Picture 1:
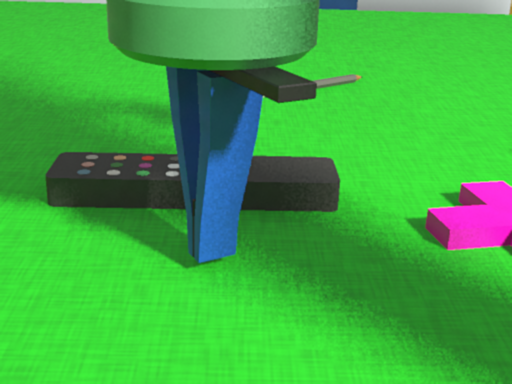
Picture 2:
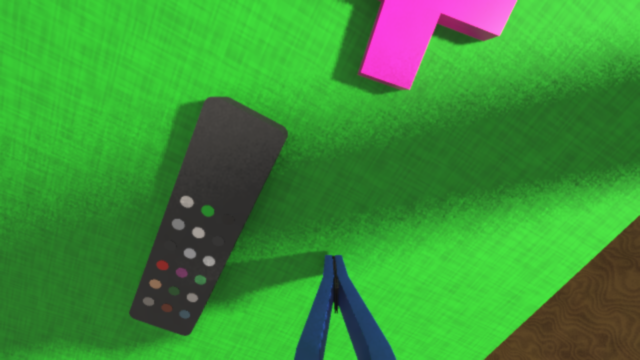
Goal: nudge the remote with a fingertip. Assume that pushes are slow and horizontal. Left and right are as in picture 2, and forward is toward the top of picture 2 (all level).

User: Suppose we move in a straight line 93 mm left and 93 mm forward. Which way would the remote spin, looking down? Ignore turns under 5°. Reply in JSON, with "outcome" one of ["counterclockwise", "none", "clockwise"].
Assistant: {"outcome": "counterclockwise"}
